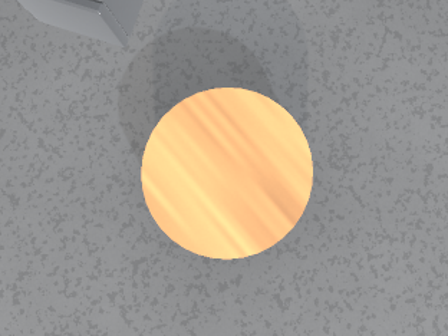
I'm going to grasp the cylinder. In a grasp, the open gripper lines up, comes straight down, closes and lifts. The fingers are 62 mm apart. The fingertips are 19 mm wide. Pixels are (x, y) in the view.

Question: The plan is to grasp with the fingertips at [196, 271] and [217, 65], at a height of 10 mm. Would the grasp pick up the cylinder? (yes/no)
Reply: yes
